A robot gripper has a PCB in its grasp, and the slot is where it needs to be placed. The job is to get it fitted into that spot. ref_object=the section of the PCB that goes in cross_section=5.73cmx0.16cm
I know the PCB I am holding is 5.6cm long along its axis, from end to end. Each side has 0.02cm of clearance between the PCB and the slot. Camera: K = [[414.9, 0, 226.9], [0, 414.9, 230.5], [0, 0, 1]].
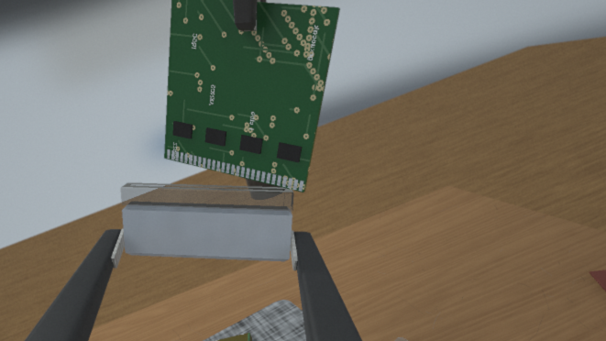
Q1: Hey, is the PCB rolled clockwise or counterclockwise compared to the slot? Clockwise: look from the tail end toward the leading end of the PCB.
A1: clockwise
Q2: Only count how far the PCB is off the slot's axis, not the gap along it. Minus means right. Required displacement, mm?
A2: 8.3 mm
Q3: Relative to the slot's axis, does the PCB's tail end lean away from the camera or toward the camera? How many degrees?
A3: 5 degrees toward
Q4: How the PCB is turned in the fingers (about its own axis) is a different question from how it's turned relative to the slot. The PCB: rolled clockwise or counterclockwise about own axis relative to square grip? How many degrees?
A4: 10 degrees clockwise
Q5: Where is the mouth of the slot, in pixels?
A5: (207, 187)
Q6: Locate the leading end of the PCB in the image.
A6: (229, 174)
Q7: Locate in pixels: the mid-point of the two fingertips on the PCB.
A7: (249, 31)
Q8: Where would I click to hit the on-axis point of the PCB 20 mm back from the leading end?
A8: (236, 118)
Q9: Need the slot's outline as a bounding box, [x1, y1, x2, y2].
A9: [132, 184, 283, 190]
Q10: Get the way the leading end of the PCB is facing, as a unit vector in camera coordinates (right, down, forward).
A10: [-0.11, 0.91, 0.40]
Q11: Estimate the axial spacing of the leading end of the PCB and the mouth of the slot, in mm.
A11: 5.2
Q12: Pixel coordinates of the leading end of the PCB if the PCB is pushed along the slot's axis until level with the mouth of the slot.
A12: (229, 188)
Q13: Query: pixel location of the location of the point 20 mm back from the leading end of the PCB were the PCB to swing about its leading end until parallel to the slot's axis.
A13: (230, 117)
